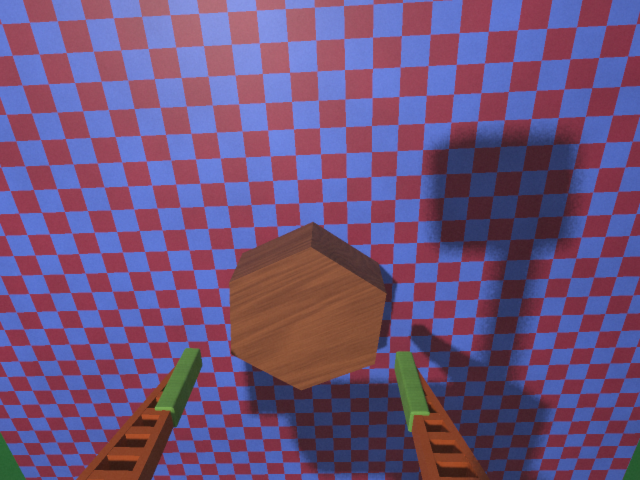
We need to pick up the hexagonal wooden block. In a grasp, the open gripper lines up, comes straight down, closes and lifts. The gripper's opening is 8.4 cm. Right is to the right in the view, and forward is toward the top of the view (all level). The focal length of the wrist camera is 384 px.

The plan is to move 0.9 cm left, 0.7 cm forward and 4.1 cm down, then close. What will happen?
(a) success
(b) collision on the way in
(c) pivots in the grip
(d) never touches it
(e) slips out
b

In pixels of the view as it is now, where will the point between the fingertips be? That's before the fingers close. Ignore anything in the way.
(286, 293)

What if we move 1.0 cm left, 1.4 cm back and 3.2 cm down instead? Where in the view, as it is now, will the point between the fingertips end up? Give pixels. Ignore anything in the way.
(283, 337)

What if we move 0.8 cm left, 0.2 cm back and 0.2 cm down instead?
(279, 359)

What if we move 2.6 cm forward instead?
(296, 307)

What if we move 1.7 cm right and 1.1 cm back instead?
(335, 378)
